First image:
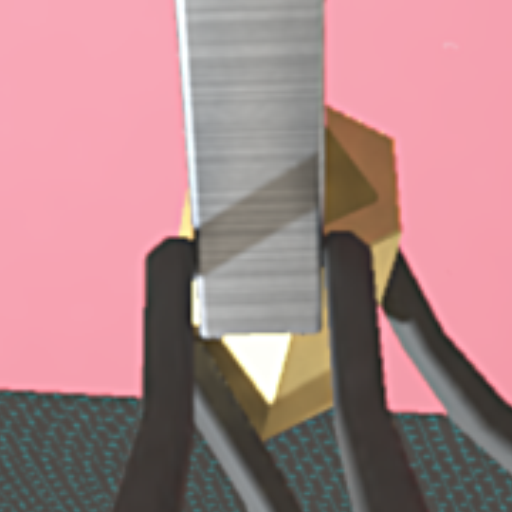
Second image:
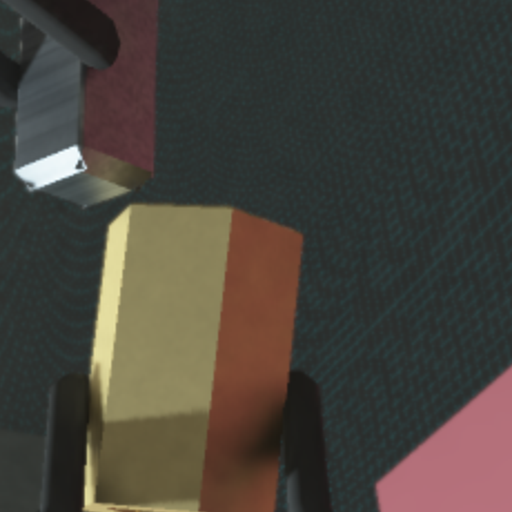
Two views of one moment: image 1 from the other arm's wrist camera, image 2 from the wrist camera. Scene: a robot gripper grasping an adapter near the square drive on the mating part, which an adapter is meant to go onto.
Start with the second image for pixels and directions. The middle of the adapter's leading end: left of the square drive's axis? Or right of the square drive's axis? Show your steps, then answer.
Leading end at [205, 228], square drive at [83, 189]
Gap along the axis ≈ 1.3 mm
Pushed straight on, it lands at [205, 214]
Its miss has a component of 122.0 px right
Scale that way ≈ 10.68 px/mm
Offset = 122.0 / 10.68 = 11.4 mm
Answer: right

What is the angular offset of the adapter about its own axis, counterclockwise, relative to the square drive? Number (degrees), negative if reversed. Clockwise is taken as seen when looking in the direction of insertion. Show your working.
Across its leading end, its midline runs from [115, 224] to [297, 232]
Matched to the square drive, that would run from [141, 236] to [274, 218]
So it's rolled about 30° clockwise
Answer: -30

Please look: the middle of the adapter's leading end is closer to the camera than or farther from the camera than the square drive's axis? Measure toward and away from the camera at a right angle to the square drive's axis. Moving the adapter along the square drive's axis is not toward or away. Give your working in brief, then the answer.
The second image: leading end at [205, 228], square drive at [83, 189]
The first image: leading end at [300, 177], square drive at [259, 295]
Let g be the gap along the axis, d the offset away from the second image's camera, and s the offset to the right in the second image
s ≈ 11.4 mm
In the second image it looks 3.2 mm out along the axis: 0.93 g + 0.37 d - 0.01 s = 3.2
In the first image it looks -9.6 mm out along the axis: 0.54 g - 0.57 d - 0.62 s = -9.6
Solving: g = 1.3 mm, d = 5.7 mm
Answer: farther

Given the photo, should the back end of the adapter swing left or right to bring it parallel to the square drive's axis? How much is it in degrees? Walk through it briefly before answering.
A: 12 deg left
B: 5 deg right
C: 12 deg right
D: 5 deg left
Leading end at [205, 228]
20 mm back along its center line: [181, 435]
If it were straight, that would be at [202, 432]
The difference has a component of 20.4 px left
At about 10.8 px/mm, that's 20.4 / 10.8 = 1.9 mm
Its back end leans asin(1.9 / 20) = 5° that way, so its leading end points right
Answer: B

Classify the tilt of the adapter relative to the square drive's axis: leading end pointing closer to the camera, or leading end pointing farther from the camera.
closer

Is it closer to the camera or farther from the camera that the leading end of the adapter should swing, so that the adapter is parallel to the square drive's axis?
farther
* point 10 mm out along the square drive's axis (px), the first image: [261, 360]
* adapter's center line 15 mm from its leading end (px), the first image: [275, 276]
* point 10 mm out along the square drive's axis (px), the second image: [80, 292]
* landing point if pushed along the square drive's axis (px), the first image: [300, 168]
